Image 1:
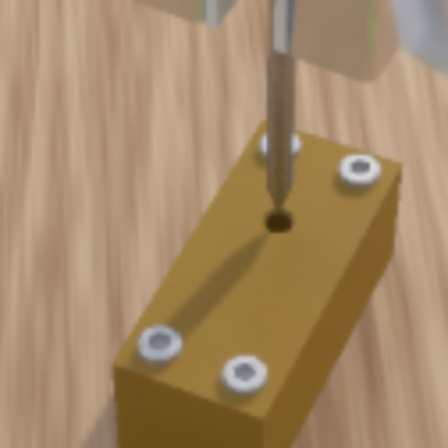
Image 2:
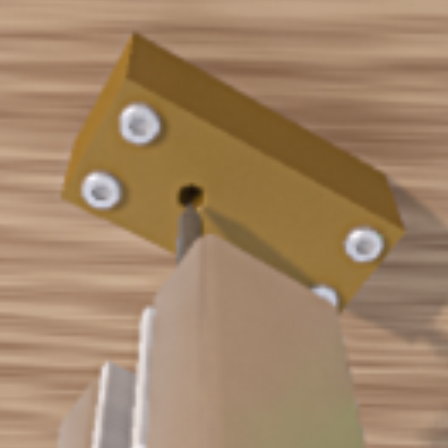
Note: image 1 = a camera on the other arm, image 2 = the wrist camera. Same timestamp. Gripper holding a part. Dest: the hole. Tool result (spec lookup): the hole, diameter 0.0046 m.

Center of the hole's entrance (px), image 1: (278, 221)
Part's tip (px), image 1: (278, 210)
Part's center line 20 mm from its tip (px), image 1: (280, 123)
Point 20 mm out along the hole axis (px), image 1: (280, 134)
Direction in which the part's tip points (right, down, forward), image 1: [0.03, 0.63, 0.78]
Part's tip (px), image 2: (190, 204)
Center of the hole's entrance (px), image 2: (191, 198)
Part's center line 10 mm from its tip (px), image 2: (190, 233)
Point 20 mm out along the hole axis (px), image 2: (190, 256)
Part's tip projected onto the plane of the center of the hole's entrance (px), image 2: (190, 198)
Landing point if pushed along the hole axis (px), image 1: (278, 220)
